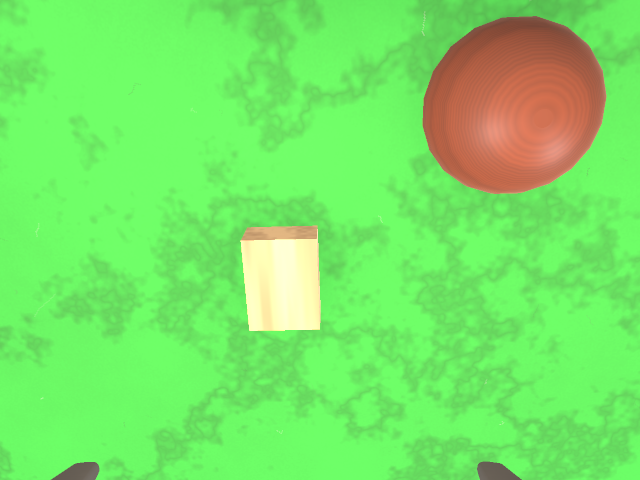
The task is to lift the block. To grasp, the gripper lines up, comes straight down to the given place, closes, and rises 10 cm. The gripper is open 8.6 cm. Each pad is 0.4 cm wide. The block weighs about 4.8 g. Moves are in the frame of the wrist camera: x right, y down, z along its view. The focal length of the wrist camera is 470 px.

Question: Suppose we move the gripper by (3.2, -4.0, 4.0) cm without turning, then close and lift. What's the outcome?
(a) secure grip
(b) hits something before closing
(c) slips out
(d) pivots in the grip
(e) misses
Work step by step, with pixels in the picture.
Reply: Open fingertips: (259, 279) and (535, 276)
Their height above the table: 0.6 cm
Way in: a finger hits the block at (245, 284).
Answer: b
